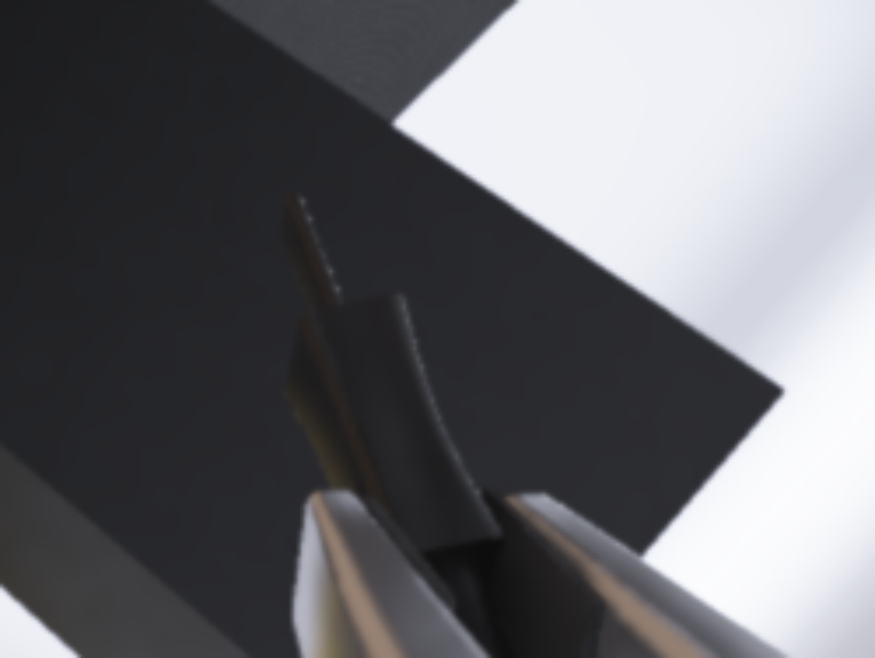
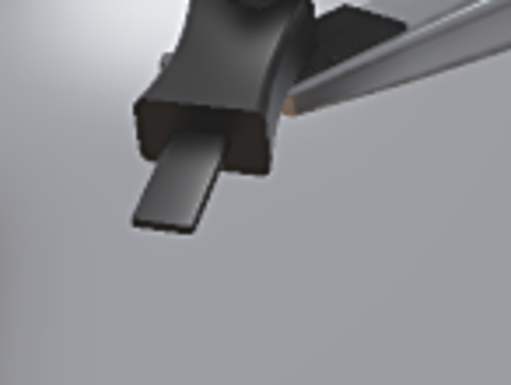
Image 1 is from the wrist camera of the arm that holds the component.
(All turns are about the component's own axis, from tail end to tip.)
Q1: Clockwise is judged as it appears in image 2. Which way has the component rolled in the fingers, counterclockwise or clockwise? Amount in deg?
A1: 10° clockwise
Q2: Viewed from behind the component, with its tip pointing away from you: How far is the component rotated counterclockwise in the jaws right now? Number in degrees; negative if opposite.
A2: 10
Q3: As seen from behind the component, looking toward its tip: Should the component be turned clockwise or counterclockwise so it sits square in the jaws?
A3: clockwise
